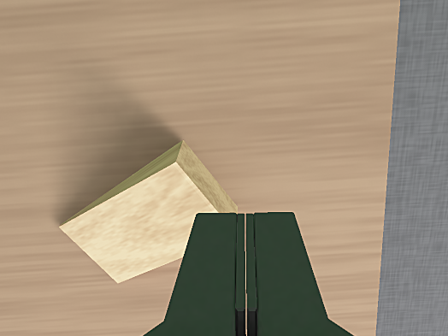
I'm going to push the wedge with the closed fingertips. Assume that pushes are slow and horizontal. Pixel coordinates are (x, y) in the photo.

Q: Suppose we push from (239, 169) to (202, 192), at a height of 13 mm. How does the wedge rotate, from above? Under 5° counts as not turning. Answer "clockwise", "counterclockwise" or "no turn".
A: no turn
